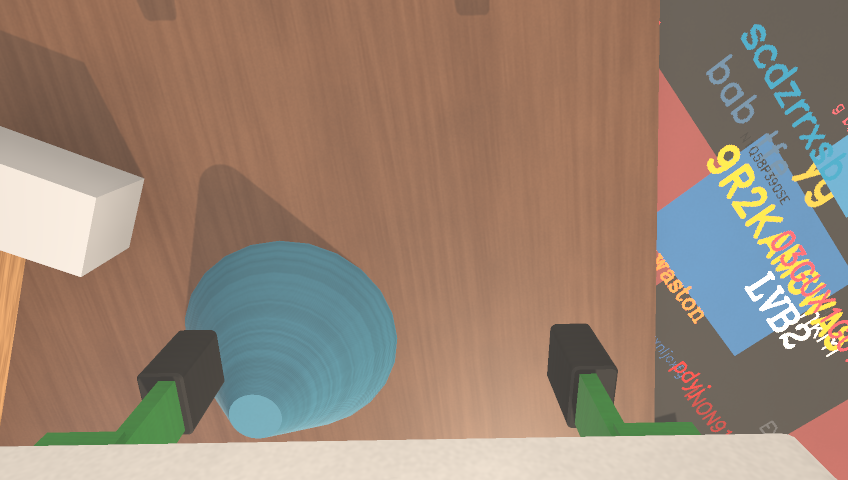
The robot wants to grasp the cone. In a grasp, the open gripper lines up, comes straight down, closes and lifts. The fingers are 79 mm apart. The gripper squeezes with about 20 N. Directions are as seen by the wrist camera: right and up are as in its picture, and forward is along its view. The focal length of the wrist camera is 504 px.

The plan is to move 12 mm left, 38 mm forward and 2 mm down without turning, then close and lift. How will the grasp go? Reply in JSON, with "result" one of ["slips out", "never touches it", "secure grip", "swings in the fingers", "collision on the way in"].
{"result": "collision on the way in"}

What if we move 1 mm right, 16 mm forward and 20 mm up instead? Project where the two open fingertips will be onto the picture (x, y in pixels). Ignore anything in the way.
(249, 269) and (538, 264)

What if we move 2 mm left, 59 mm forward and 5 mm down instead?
(282, 332) and (502, 329)

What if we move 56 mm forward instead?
(285, 319) and (508, 316)
